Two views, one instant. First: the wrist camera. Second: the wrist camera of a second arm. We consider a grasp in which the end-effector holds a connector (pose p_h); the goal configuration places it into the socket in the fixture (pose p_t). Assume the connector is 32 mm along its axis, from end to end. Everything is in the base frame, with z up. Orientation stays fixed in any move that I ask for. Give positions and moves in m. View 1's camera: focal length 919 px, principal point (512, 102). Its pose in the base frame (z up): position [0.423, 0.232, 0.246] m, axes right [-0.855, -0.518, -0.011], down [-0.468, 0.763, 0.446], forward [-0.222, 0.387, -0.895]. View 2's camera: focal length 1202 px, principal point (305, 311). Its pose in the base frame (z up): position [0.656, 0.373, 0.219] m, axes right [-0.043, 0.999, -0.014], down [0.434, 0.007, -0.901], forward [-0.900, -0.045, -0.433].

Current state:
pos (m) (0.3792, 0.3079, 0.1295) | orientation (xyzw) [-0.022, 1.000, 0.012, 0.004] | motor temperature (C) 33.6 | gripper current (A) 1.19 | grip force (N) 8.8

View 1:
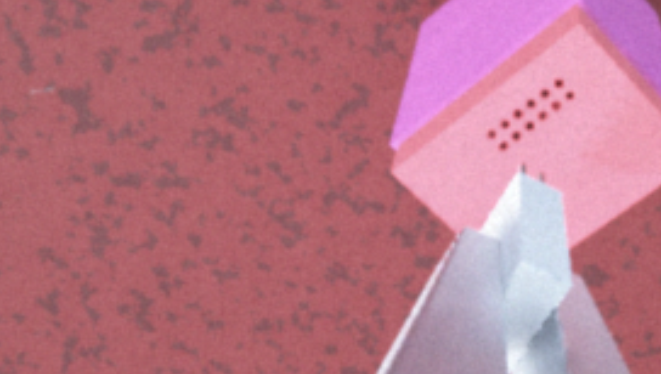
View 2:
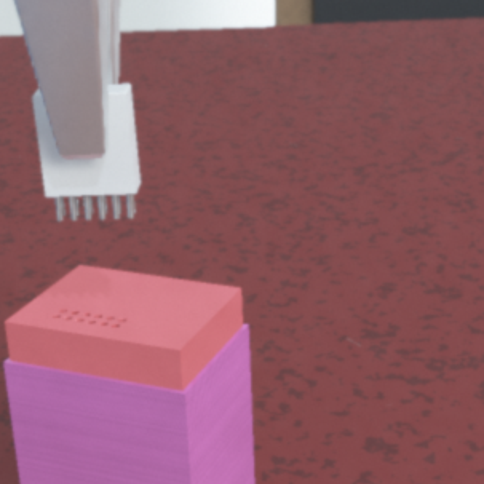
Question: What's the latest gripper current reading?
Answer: 1.19 A

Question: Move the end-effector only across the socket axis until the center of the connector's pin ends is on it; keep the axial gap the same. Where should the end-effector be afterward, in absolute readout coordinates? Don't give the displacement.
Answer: (0.3774, 0.3029, 0.1295)

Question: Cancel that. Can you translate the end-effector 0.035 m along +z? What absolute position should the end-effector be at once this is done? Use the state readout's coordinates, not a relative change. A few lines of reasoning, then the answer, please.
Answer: Now at (0.3792, 0.3079, 0.1295)
Move by (0.0000, 0.0000, 0.0350)
x: 0.3792 + 0.0000 = 0.3792
y: 0.3079 + 0.0000 = 0.3079
z: 0.1295 + 0.0350 = 0.1645
=> (0.3792, 0.3079, 0.1645)
